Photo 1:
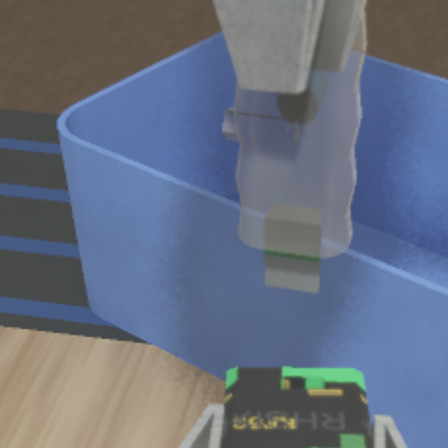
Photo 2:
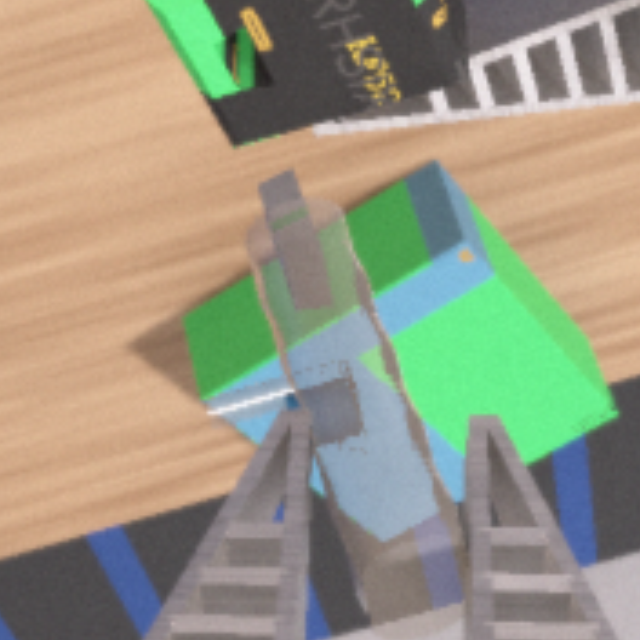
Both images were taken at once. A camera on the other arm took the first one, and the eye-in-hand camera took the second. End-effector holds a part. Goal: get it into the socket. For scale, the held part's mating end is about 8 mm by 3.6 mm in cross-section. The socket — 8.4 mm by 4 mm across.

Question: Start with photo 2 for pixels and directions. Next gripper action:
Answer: Tilt the part's rear end 14° left and 5° farther from the camera, pivoting on its leading end. Turn it 13° counterclockwise, as seen from its rear end. Move the part 3.8 mm left and 0.6 mm closer to the camera. Then slide it straight in.
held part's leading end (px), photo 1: (294, 282)
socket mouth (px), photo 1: (303, 382)
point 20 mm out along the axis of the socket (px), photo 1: (307, 265)
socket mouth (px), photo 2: (243, 62)
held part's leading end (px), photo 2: (280, 201)
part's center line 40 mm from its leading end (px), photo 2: (392, 516)
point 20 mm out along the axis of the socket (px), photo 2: (240, 206)
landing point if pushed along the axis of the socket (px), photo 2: (280, 67)
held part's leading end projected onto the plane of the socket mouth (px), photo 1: (290, 392)
